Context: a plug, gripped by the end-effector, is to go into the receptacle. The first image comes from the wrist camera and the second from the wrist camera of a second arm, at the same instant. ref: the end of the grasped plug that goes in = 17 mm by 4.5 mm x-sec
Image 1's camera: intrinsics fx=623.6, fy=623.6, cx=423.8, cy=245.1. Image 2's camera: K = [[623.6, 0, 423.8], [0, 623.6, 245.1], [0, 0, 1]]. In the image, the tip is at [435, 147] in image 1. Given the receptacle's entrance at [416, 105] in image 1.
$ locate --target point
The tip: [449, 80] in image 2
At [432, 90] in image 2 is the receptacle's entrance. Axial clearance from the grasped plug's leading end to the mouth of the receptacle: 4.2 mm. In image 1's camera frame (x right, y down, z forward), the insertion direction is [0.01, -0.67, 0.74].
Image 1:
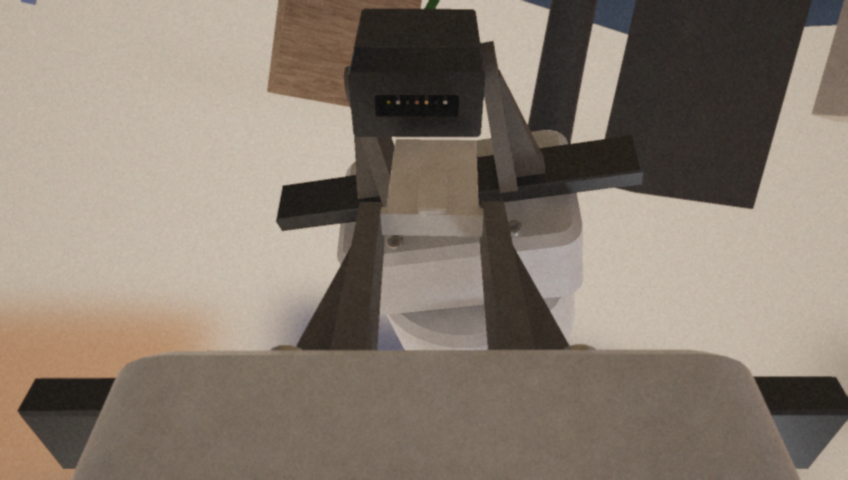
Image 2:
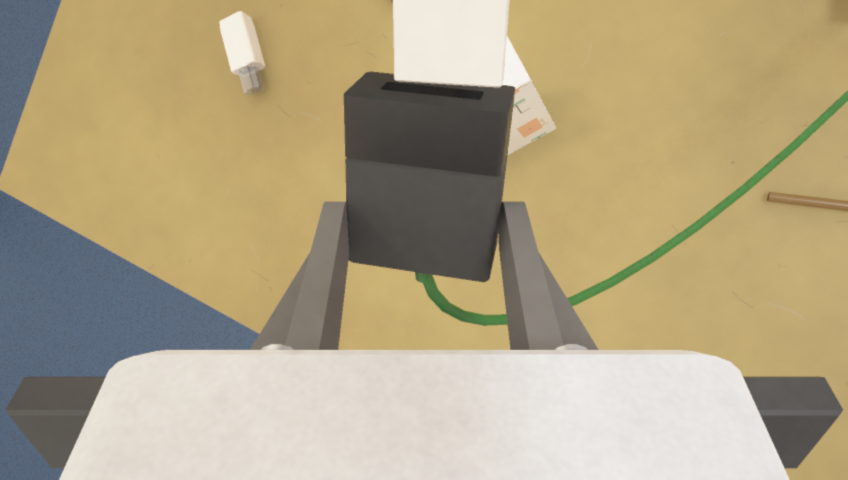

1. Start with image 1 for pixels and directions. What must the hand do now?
Swing the plug's rear end 2° right, pivoting on its tip. Shift the plug 4 mm left and 8 mm towards the camera. Then slide it straight in.

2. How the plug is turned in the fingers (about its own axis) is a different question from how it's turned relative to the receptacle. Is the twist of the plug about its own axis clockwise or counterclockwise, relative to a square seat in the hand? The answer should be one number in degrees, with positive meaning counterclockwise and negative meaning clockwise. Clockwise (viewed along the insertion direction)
0
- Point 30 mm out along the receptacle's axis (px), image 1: [414, 193]
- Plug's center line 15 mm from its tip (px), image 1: [433, 190]
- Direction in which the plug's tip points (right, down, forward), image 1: [0.04, -0.67, 0.74]
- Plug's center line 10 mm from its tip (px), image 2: [450, 14]
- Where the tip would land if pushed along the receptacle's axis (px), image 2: [447, 106]
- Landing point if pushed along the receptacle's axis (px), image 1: [435, 137]

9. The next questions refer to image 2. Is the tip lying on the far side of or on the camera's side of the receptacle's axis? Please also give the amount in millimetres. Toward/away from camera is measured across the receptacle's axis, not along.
8 mm to the camera's side

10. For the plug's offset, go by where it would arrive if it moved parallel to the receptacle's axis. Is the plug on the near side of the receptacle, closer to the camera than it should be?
Yes
